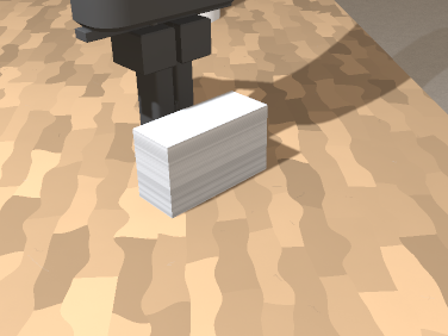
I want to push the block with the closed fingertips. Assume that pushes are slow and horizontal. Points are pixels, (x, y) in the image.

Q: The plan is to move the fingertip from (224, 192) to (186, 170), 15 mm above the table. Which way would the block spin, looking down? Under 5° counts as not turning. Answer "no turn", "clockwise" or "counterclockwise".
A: clockwise
